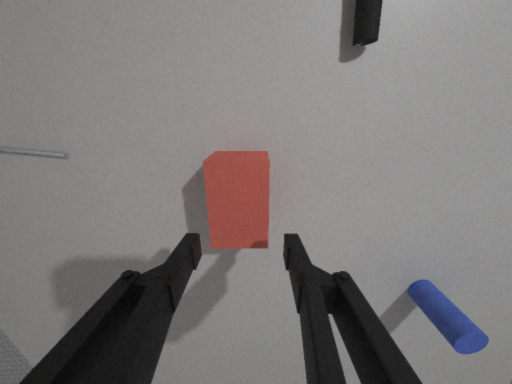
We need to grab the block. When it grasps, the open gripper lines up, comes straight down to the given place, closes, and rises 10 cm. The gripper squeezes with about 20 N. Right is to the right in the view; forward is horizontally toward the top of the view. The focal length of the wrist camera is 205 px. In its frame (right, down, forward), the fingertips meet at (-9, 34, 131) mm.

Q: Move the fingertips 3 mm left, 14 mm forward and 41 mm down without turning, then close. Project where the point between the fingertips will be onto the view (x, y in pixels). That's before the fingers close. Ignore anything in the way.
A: (241, 199)

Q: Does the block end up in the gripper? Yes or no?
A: Yes

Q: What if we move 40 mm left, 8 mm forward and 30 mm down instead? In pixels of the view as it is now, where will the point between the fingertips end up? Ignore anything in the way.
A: (192, 212)

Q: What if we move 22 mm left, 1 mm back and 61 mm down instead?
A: (223, 206)
